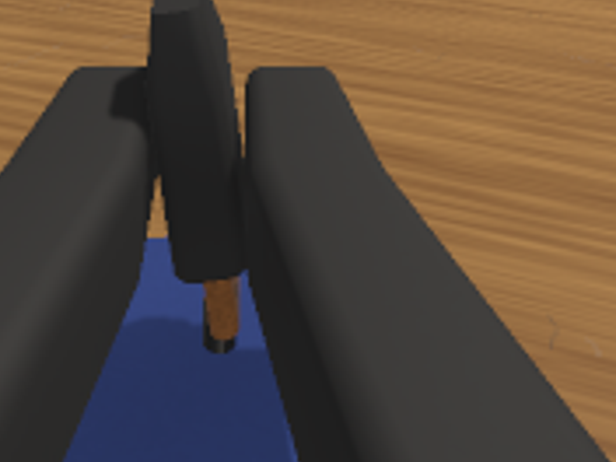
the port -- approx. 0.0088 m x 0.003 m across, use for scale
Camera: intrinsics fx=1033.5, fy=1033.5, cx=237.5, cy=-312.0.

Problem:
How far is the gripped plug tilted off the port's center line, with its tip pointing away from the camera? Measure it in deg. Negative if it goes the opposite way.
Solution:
0.4
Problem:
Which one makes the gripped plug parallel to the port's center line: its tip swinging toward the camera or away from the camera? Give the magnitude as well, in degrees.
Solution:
toward, 0.4°
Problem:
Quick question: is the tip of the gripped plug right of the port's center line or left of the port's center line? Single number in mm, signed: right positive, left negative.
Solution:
0.5
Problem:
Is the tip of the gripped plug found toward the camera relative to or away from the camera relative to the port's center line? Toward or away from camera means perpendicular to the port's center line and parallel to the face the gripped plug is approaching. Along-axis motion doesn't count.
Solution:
toward
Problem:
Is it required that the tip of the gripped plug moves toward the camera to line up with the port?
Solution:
no
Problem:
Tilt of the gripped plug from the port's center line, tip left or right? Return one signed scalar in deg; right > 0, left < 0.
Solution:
8.3
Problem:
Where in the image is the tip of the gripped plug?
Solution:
(225, 308)
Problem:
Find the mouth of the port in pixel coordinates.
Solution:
(219, 319)
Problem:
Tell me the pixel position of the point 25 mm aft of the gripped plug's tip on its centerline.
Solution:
(183, 33)
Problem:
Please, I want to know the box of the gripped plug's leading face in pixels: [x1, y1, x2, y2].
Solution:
[210, 277, 240, 342]
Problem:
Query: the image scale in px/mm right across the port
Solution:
11.1
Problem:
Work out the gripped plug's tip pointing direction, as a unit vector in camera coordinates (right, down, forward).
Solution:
[0.14, 0.99, 0.08]
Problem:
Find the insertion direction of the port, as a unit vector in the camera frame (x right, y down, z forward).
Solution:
[0.00, 1.00, 0.07]
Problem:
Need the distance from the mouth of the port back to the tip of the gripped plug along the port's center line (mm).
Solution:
3.3 mm
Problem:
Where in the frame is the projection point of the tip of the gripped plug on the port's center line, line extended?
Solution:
(219, 284)
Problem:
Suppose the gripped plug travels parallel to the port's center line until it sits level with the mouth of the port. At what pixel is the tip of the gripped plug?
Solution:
(225, 344)
